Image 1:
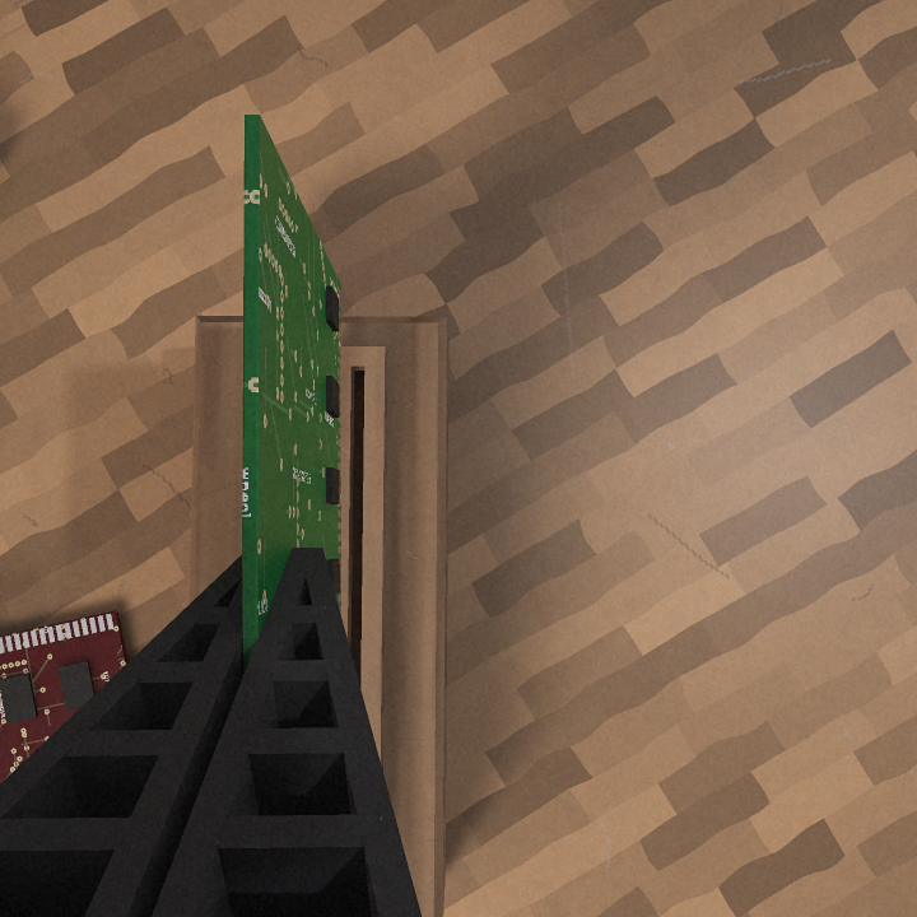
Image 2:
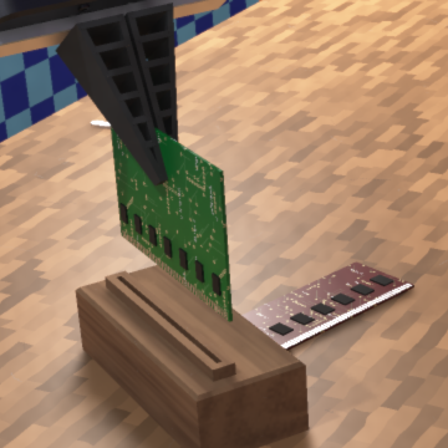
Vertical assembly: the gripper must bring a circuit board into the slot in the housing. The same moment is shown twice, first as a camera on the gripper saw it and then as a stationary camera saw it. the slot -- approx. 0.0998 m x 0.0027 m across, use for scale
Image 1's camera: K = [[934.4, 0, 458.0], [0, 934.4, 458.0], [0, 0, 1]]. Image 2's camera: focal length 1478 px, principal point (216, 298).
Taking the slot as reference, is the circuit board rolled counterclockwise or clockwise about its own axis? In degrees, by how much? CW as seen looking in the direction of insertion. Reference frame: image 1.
Counterclockwise, 1 degree
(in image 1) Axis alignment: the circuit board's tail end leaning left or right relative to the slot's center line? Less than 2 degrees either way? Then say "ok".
ok
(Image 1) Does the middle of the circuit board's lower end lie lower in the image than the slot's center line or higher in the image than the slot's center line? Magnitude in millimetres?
Higher, 11.4 mm
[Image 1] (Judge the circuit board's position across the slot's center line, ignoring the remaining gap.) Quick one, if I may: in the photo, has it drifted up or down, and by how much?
Up, 11.4 mm
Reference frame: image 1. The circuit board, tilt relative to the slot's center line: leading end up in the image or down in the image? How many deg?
Down, 1 degree
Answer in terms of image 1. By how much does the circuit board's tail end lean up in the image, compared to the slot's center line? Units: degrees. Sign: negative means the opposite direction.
1
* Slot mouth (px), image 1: (354, 620)
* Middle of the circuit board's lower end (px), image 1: (336, 569)
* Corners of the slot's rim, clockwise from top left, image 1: (351, 374), (364, 374), (358, 874), (344, 874)
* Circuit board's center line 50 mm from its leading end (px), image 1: (279, 585)
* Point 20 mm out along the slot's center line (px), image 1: (341, 633)
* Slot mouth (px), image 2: (166, 316)
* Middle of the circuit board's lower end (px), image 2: (173, 276)
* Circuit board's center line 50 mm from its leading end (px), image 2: (164, 168)
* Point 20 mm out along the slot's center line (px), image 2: (162, 276)
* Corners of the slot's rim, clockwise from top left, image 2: (117, 278), (122, 277), (220, 359), (214, 361)
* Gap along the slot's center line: 24.4 mm
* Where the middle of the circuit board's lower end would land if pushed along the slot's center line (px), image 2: (178, 326)
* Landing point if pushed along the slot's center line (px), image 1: (353, 561)
